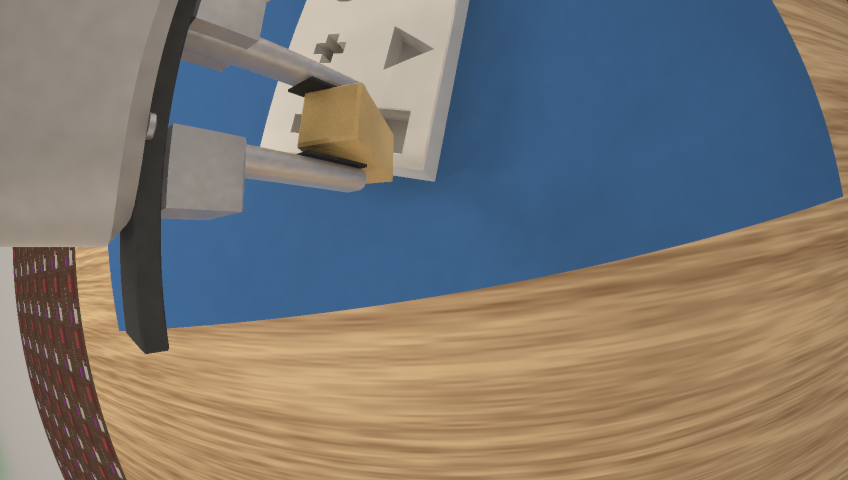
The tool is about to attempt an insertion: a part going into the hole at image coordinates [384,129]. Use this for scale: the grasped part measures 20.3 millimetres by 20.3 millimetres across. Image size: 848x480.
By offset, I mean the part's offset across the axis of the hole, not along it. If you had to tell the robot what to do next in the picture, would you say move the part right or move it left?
I'd say move it right.
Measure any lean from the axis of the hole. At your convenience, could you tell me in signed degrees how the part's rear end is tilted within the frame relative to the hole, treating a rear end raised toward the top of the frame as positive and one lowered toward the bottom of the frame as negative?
+9°
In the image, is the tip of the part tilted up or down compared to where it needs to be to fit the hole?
down
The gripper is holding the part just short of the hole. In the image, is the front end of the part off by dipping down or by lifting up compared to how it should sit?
down
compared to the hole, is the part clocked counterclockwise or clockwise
counterclockwise
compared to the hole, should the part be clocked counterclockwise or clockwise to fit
clockwise
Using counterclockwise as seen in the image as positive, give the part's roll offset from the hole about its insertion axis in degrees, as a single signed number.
13
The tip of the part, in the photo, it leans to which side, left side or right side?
left
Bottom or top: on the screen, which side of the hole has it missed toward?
bottom
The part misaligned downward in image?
Yes
